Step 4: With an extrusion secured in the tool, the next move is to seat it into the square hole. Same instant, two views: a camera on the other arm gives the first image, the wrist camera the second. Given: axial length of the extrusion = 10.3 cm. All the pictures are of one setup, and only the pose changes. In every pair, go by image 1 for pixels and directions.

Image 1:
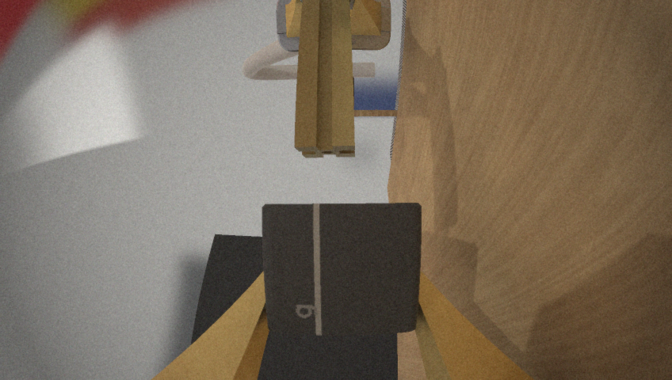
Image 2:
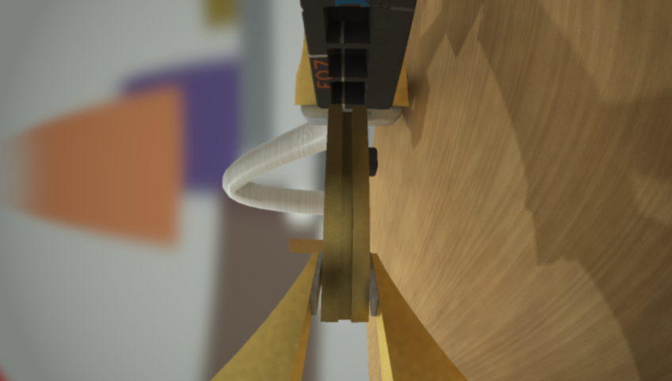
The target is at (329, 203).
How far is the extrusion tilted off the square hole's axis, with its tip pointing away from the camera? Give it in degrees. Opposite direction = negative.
0
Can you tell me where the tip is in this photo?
(327, 152)

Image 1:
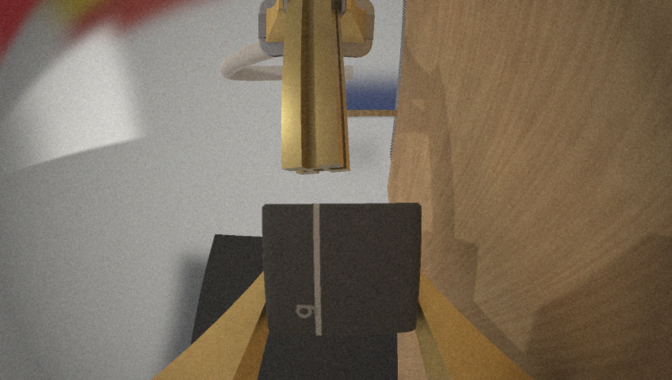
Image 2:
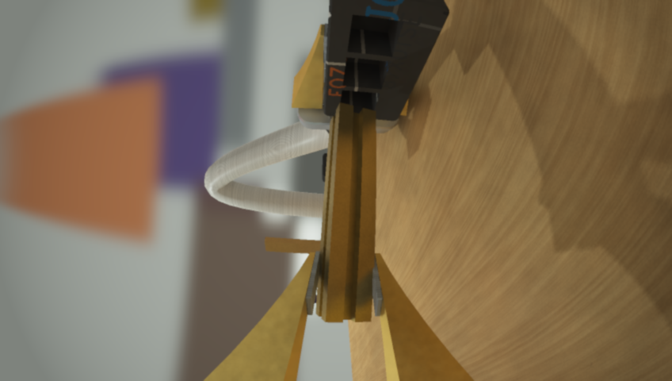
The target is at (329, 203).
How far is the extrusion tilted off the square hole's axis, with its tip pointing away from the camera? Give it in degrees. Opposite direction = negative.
0
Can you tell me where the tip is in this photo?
(318, 170)

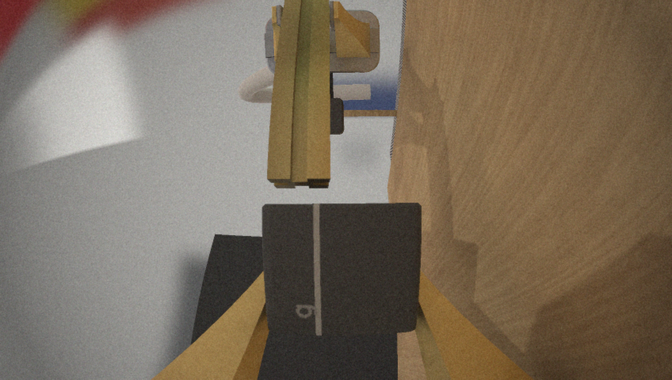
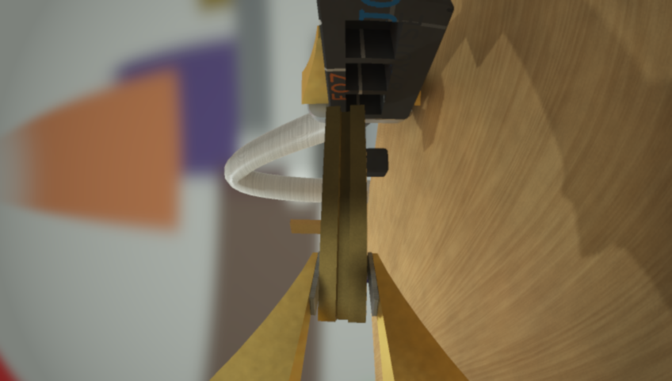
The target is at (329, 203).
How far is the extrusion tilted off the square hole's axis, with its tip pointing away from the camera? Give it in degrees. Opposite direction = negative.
-5
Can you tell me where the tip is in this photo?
(300, 184)
